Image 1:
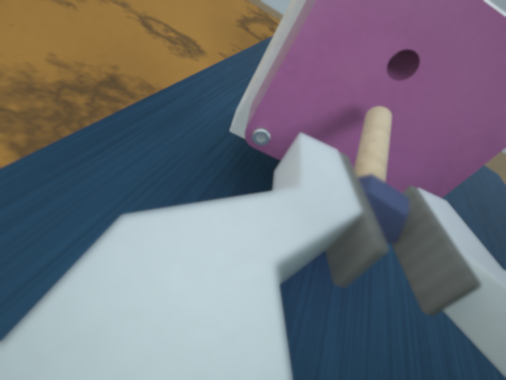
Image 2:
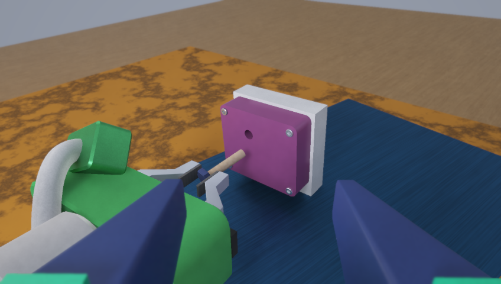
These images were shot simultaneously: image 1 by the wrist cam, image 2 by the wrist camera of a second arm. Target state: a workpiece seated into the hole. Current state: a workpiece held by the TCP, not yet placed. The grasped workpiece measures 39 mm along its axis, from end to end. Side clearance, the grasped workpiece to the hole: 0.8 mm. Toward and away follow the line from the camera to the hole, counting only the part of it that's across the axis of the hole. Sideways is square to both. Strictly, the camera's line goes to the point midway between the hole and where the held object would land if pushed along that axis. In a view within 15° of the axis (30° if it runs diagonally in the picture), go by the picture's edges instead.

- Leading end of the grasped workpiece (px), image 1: (378, 117)
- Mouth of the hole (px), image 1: (403, 65)
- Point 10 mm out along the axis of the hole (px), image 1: (414, 79)
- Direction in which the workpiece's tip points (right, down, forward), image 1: [0.35, -0.66, 0.67]
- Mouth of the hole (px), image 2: (248, 134)
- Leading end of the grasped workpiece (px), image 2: (242, 152)
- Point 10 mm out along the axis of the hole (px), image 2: (240, 140)
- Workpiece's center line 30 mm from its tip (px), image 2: (212, 173)
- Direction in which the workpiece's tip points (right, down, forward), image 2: [0.75, -0.51, 0.43]
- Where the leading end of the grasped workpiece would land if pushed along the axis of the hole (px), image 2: (249, 148)
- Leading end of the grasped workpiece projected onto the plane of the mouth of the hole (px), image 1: (372, 103)
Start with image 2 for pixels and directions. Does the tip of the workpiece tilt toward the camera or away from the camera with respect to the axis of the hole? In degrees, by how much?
Toward, 15°
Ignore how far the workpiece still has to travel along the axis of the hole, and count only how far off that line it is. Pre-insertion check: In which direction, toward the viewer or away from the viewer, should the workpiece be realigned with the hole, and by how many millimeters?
Toward the viewer, 8 mm
